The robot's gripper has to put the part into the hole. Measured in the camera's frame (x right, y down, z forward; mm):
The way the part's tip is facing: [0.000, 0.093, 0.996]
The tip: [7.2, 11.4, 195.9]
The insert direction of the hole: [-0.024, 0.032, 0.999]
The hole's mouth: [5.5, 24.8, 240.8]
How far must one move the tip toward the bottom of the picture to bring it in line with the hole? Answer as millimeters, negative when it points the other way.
11.9
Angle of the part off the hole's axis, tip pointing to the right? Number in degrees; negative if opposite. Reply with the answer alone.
1
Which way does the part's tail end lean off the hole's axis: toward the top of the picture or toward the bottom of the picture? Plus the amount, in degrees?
up, 4°
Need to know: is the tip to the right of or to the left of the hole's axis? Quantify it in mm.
right, 0.6 mm
